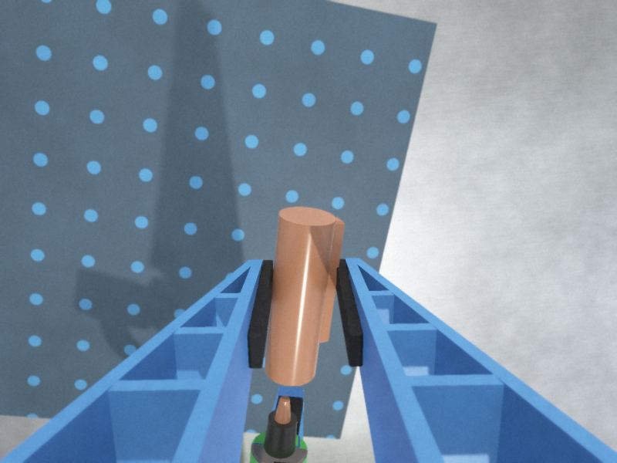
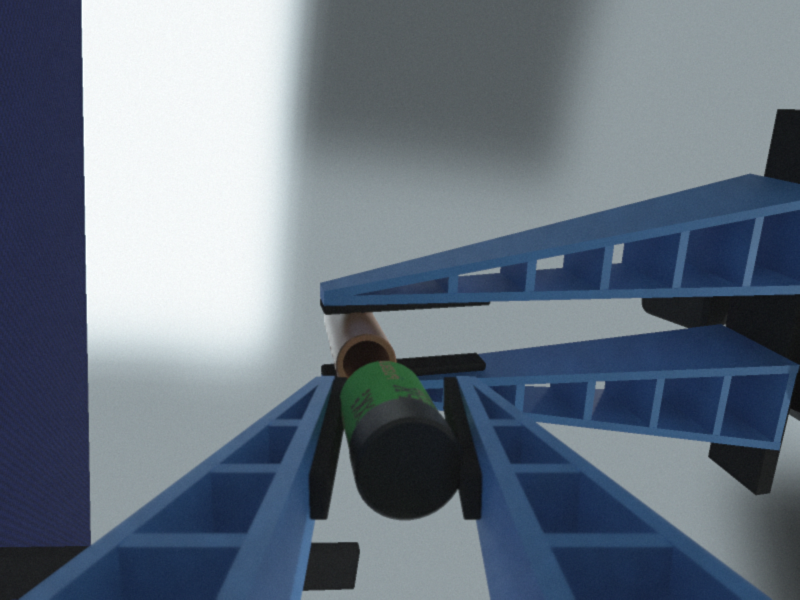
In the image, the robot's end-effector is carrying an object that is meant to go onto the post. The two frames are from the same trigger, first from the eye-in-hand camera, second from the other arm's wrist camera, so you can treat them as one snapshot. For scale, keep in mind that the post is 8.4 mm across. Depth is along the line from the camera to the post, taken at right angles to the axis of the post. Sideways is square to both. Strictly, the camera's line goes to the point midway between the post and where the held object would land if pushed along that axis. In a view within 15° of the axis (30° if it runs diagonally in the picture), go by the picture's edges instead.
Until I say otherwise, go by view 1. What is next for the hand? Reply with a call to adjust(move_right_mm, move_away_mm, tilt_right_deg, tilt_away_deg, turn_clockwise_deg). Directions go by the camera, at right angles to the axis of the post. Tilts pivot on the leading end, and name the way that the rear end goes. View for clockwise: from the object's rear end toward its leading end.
adjust(-0.4, 0.2, 0, 0, 0)
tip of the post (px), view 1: (284, 398)
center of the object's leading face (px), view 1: (289, 371)
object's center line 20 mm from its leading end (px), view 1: (297, 299)
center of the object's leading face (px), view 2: (366, 363)
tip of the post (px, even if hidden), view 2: (370, 374)
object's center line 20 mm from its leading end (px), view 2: (356, 338)
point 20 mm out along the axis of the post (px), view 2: (359, 346)
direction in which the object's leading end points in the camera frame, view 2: [0.16, 0.22, -0.96]
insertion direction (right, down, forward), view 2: [0.16, 0.22, -0.96]
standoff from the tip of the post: 8.5 mm
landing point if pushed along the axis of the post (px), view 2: (371, 376)
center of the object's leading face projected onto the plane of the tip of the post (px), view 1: (286, 399)
